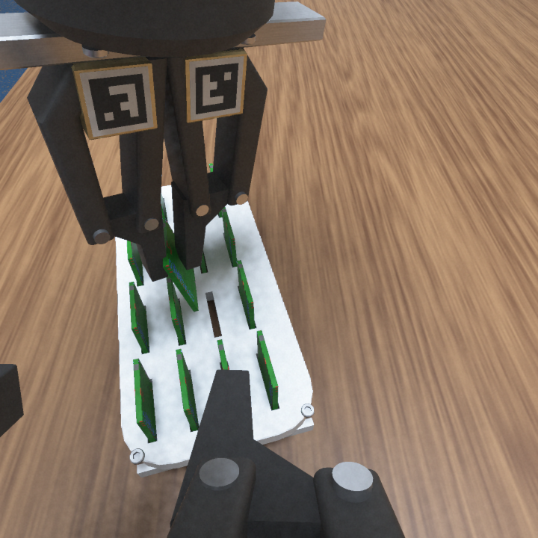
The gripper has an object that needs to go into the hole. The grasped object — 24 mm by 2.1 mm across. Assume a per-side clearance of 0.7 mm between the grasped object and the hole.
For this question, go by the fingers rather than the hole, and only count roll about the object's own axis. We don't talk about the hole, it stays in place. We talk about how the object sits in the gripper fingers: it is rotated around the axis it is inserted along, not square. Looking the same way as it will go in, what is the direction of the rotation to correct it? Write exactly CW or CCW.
CCW

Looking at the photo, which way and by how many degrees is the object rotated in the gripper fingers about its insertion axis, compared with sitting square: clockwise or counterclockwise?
clockwise, 21°

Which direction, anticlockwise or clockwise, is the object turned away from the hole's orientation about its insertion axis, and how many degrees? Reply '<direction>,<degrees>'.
clockwise,3

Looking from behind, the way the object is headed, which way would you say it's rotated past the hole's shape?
Clockwise.

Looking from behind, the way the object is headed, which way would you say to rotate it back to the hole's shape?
Counterclockwise.

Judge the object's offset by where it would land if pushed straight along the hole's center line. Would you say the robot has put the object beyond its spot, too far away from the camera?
Yes

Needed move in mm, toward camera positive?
4 mm

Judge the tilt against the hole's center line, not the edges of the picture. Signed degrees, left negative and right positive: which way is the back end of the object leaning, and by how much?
-12°

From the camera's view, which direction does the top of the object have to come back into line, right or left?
Right

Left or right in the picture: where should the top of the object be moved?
Right

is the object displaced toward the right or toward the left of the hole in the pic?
toward the left

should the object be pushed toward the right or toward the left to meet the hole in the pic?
toward the right
